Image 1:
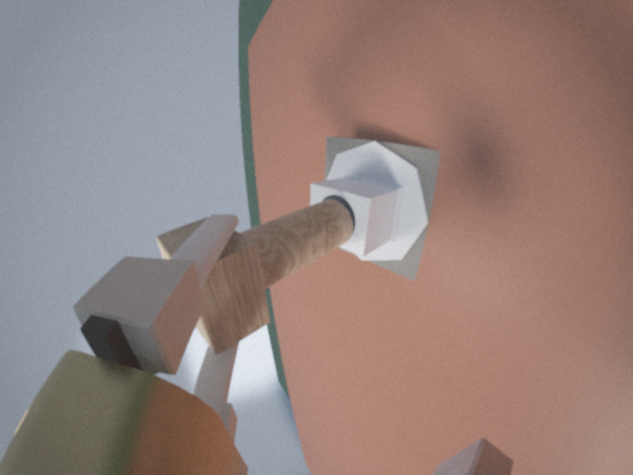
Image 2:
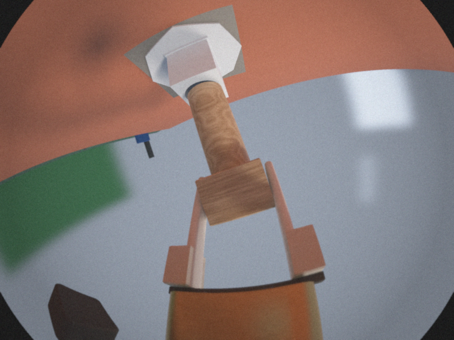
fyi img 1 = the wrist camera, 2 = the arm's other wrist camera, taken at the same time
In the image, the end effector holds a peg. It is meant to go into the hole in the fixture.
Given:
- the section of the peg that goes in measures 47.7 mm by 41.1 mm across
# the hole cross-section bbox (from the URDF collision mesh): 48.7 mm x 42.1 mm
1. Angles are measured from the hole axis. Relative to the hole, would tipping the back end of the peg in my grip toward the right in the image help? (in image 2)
No
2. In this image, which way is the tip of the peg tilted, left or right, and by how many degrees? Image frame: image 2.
Left, 4 degrees
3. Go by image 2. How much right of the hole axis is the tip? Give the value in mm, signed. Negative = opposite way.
1.9
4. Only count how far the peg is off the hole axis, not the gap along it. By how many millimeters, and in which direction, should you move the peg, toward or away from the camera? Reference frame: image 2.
1.6 mm away from the camera
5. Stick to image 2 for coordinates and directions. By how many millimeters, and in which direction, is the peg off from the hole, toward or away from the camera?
1.6 mm toward the camera
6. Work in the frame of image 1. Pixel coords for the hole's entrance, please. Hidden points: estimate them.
(335, 218)
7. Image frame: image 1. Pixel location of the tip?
(334, 221)
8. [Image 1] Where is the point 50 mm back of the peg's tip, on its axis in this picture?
(291, 242)
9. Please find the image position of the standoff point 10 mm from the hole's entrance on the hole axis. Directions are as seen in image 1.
(328, 221)
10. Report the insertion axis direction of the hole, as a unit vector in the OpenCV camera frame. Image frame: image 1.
[0.70, -0.29, 0.65]
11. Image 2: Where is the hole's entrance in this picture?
(202, 91)
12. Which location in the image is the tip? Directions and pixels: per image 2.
(204, 92)
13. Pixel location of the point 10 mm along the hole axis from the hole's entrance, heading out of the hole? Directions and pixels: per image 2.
(204, 98)
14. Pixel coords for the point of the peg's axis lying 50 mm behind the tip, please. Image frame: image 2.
(217, 129)
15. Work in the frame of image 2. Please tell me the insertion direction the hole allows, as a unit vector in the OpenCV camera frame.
[-0.25, -0.96, 0.09]
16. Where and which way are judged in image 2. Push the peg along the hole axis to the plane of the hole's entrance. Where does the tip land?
(204, 90)
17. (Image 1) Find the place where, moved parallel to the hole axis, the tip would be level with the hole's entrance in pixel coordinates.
(336, 221)
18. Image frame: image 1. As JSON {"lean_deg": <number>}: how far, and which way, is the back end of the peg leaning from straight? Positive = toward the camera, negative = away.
{"lean_deg": -2}
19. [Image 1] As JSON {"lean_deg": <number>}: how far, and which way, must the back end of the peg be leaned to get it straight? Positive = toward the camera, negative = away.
{"lean_deg": 2}
